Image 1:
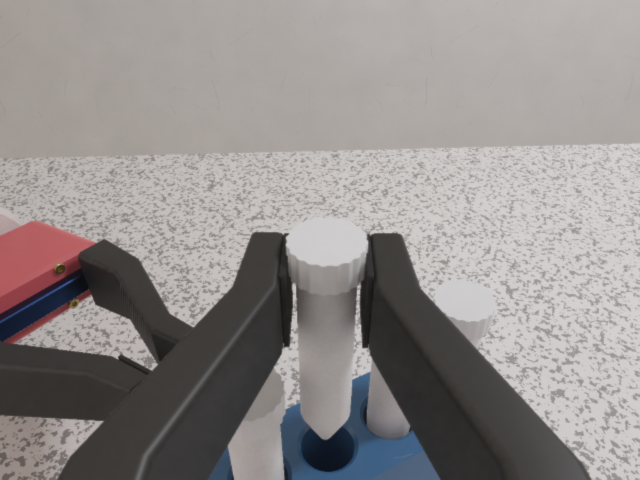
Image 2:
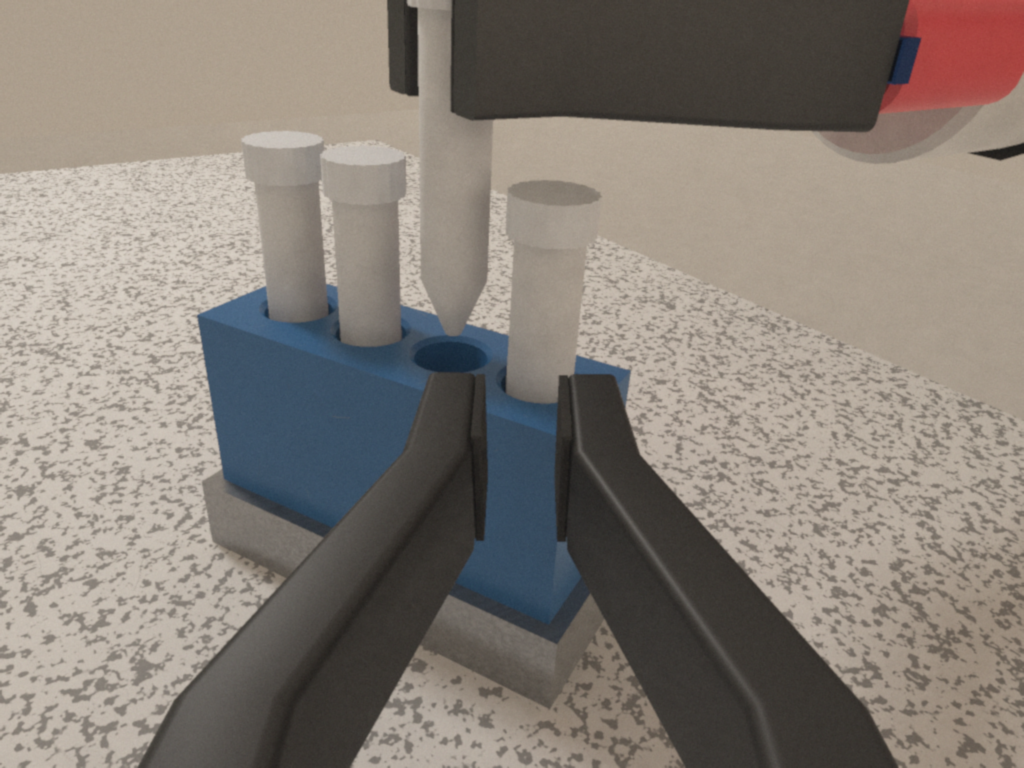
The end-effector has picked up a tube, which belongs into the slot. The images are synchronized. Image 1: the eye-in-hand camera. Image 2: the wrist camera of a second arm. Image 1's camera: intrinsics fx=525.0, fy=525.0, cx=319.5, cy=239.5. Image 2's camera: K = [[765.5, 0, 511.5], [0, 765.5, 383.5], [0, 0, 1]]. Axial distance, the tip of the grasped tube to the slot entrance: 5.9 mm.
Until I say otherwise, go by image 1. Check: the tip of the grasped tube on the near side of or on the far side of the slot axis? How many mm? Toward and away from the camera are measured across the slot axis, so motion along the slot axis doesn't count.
0.1 mm to the near side
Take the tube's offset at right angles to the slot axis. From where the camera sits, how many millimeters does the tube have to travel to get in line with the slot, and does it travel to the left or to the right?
0.8 mm, to the right
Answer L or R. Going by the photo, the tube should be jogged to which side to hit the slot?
R
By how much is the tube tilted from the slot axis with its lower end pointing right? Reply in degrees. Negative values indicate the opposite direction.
0
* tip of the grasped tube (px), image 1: (325, 434)
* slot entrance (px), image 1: (327, 444)
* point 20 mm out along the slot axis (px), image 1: (328, 407)
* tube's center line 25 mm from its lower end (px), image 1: (325, 384)
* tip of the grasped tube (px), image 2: (453, 332)
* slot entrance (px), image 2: (450, 353)
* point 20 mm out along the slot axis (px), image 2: (451, 275)
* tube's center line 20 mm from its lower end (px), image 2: (454, 252)
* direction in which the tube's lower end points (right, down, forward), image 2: [-0.05, 0.87, 0.49]
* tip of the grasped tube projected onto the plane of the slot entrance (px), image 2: (453, 354)
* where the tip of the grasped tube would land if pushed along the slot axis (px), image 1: (325, 444)
